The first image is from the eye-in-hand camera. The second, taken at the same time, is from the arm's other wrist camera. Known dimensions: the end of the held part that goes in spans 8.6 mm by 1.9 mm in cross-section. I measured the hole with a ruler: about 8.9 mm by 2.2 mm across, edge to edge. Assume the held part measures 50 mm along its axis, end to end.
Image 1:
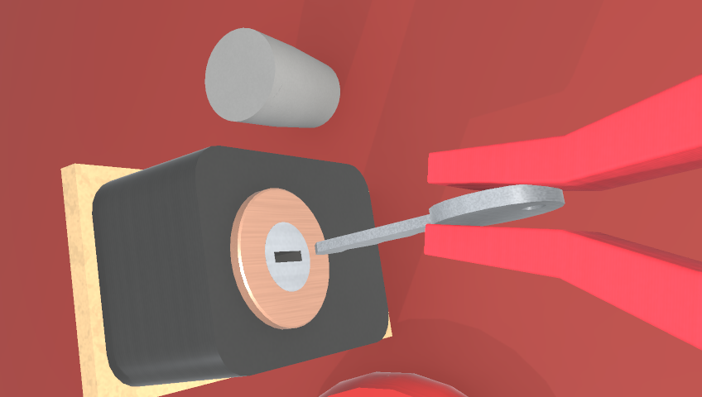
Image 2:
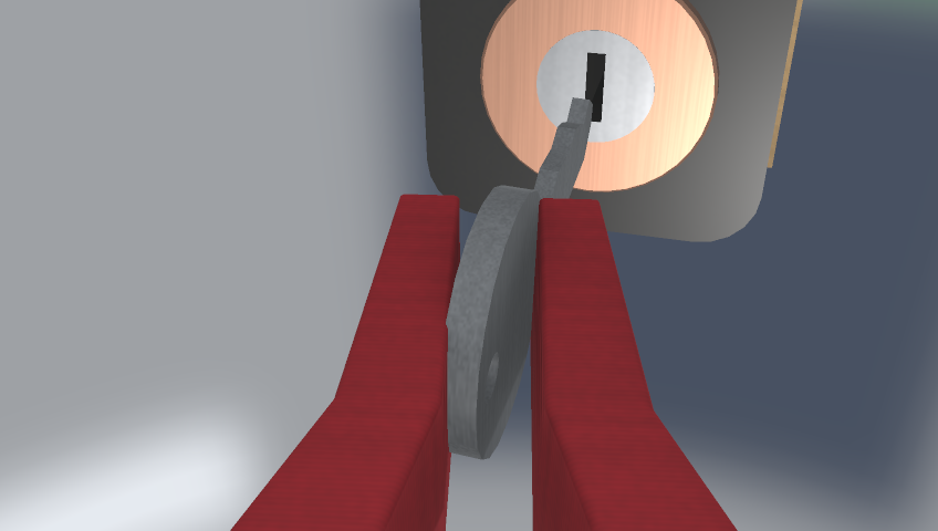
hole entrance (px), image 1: (288, 256)
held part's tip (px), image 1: (319, 250)
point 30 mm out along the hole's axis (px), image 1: (414, 230)
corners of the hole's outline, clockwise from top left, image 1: (273, 251), (300, 250), (302, 261), (275, 262)
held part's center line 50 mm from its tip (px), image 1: (557, 192)
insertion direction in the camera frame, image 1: [-0.82, 0.20, 0.53]
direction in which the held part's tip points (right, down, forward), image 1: [-0.79, 0.22, 0.57]
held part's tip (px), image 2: (583, 113)
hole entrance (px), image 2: (594, 88)
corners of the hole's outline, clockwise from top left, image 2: (587, 52), (606, 53), (601, 122), (583, 120)
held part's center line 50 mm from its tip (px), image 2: (457, 412)
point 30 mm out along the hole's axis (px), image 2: (545, 204)
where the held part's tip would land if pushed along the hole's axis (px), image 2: (594, 87)
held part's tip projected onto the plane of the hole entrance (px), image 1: (288, 256)
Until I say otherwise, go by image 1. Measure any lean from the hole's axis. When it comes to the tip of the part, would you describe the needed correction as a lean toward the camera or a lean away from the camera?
Toward
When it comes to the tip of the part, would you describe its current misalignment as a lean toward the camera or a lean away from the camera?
Away
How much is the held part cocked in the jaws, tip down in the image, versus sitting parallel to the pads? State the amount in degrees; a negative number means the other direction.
14
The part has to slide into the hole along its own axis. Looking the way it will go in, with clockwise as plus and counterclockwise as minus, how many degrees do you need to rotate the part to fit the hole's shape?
-2°
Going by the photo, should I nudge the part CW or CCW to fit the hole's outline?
Nudge it 2° CCW.
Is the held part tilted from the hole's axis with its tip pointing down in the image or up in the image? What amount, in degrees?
down, 1°
